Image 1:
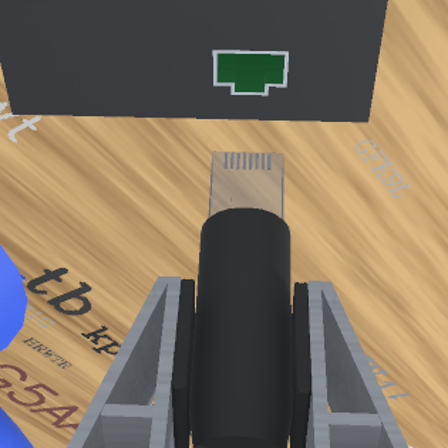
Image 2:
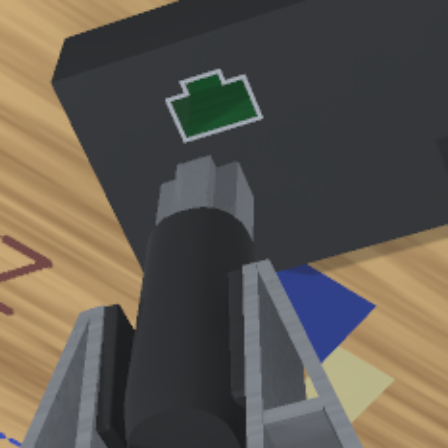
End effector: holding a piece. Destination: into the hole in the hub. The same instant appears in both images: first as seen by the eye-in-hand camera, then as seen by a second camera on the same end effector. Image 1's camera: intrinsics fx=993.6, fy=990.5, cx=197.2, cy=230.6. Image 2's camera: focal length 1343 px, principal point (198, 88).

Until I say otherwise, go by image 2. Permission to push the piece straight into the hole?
Yes. It's lined up and straight, so slide it straight in.
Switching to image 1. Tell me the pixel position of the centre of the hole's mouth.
(250, 68)
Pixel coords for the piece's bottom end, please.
(247, 164)
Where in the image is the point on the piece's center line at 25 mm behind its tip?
(244, 287)
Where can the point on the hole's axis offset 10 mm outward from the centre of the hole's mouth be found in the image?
(249, 107)
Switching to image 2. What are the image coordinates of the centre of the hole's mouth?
(214, 108)
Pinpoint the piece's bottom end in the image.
(207, 190)
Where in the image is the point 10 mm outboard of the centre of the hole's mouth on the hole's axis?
(211, 140)
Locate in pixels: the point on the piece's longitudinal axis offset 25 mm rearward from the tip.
(198, 296)
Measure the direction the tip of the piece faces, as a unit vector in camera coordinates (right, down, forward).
[0.05, -0.47, 0.88]
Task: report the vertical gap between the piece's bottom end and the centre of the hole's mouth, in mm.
23.8
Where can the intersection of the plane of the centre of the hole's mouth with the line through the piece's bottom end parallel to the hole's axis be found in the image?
(214, 109)
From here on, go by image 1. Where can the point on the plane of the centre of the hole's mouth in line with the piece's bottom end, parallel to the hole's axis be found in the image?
(250, 68)
